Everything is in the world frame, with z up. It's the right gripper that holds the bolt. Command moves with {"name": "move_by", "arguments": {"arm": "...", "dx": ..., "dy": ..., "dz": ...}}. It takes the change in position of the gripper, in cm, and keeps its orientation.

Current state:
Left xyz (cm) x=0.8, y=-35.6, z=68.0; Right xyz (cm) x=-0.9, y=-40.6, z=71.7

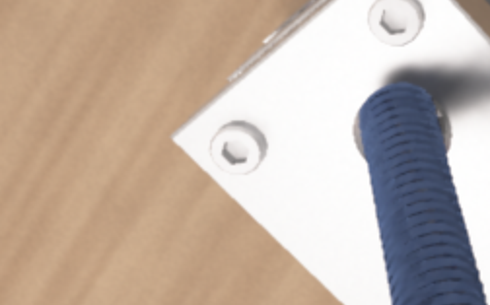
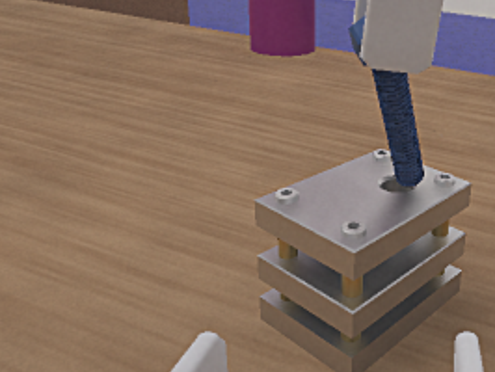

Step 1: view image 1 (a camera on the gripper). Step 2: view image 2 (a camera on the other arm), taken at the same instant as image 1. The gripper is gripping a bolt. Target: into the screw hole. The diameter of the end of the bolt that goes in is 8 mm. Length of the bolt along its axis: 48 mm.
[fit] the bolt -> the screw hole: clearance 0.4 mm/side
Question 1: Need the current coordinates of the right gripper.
x=-0.9, y=-40.6, z=71.7
